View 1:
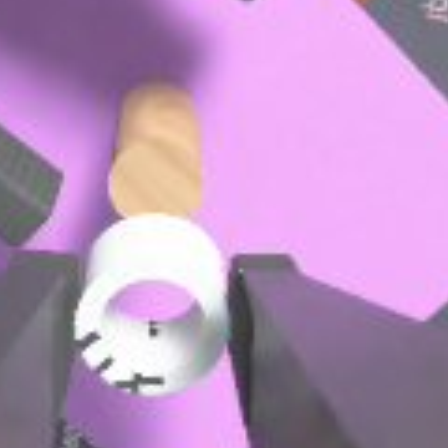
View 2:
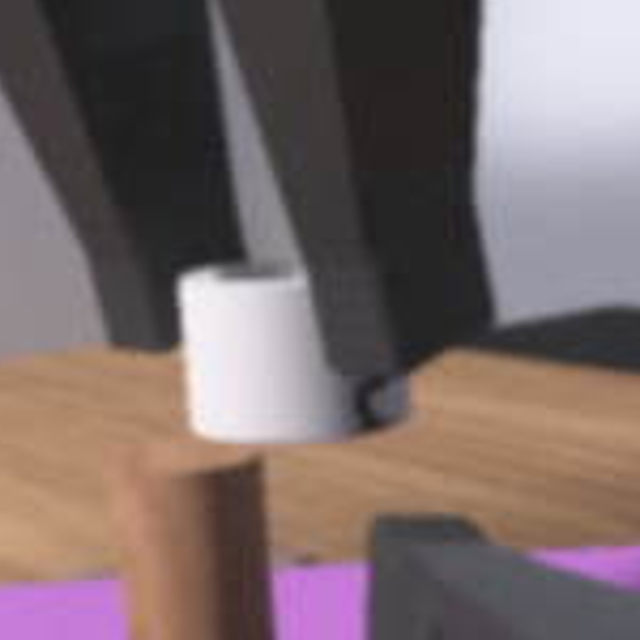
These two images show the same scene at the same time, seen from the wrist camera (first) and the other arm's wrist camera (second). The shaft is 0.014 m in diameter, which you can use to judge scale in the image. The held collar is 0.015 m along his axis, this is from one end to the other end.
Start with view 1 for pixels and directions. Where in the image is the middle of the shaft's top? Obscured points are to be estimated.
[156, 185]
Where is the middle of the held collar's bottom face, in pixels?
[153, 278]
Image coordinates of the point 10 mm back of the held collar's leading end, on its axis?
[153, 310]
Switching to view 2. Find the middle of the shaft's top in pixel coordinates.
[185, 453]
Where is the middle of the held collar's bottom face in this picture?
[301, 420]
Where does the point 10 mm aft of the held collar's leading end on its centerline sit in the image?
[294, 318]
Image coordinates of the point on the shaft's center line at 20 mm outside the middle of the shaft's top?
[167, 234]
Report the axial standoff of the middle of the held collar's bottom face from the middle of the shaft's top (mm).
0 mm
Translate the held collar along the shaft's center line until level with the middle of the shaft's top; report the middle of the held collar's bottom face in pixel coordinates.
[301, 422]
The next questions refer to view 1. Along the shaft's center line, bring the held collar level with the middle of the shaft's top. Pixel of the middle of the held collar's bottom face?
[153, 277]
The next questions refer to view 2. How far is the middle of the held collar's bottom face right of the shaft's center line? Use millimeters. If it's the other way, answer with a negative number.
11
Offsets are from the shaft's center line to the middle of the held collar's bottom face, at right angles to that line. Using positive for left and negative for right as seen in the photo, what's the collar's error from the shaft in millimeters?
-11 mm
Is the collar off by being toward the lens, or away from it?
Away from the lens, 10 mm.
